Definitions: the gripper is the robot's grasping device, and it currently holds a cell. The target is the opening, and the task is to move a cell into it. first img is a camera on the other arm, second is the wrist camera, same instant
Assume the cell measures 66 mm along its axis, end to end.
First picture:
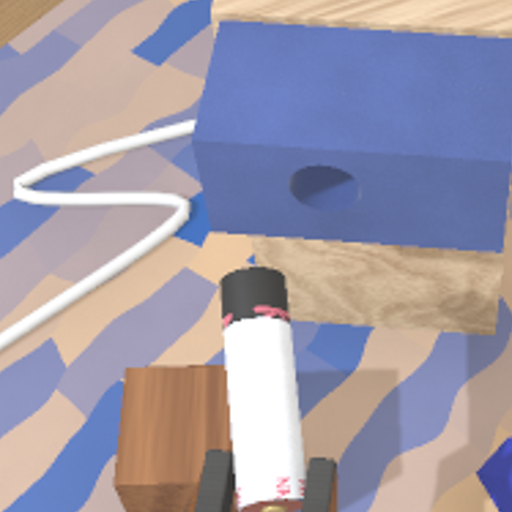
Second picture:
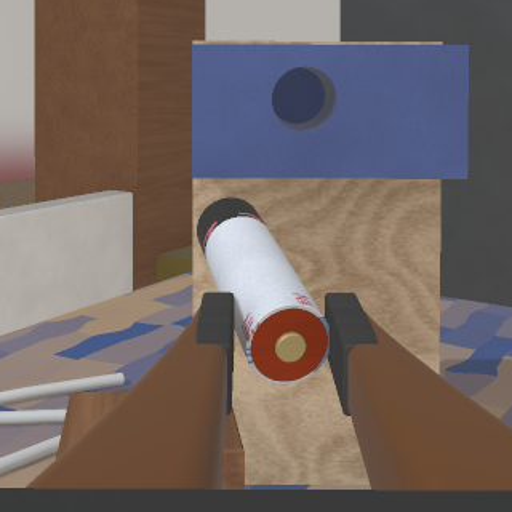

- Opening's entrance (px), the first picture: (325, 188)
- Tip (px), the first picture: (252, 279)
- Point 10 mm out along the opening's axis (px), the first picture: (320, 219)
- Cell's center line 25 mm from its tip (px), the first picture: (260, 363)
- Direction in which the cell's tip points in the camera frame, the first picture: [-0.13, -0.92, 0.37]
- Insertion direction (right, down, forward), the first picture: [0.09, -0.83, 0.54]
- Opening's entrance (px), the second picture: (304, 99)
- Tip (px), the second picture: (228, 227)
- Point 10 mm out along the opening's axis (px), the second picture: (307, 100)
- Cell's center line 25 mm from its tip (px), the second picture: (247, 264)
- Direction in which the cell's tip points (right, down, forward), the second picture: [-0.21, -0.22, 0.95]
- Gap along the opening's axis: 6 mm
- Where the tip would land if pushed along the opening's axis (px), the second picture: (229, 224)
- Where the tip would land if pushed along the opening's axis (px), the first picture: (255, 262)
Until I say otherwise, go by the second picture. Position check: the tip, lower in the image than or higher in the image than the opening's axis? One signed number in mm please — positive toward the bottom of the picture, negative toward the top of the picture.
36
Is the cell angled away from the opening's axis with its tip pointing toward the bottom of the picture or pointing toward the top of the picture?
Up
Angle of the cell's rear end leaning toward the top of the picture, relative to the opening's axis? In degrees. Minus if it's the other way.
-11
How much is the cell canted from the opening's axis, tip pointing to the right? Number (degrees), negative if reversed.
-12
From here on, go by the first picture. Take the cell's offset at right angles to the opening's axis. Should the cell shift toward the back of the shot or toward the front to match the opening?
Toward the front
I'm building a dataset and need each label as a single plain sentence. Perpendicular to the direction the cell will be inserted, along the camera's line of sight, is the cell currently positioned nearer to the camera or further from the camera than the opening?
It is positioned further from the camera.
